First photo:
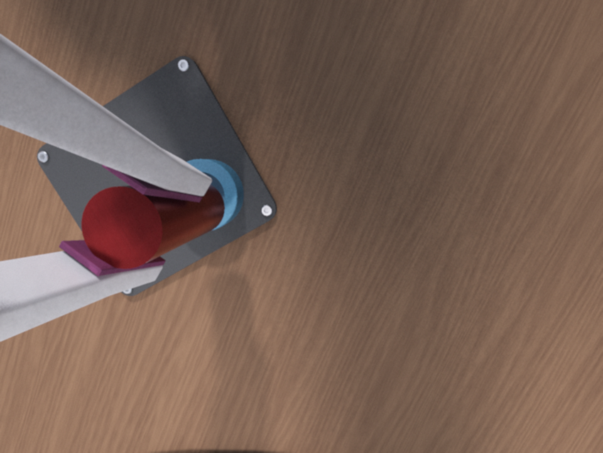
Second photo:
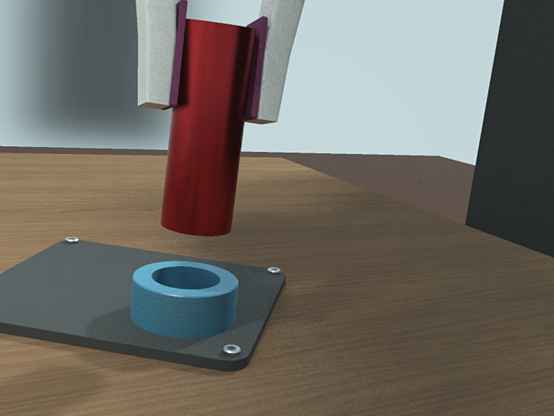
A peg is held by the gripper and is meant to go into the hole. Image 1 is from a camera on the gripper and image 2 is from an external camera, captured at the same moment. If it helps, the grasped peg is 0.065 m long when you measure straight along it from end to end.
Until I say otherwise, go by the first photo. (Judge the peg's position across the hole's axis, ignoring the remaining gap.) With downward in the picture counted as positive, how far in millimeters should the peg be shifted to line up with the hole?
-4.9 mm
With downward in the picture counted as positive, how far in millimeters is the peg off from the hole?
+4.9 mm
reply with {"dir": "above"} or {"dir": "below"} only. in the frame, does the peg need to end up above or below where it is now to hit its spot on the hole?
{"dir": "above"}
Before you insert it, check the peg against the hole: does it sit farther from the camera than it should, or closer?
Closer
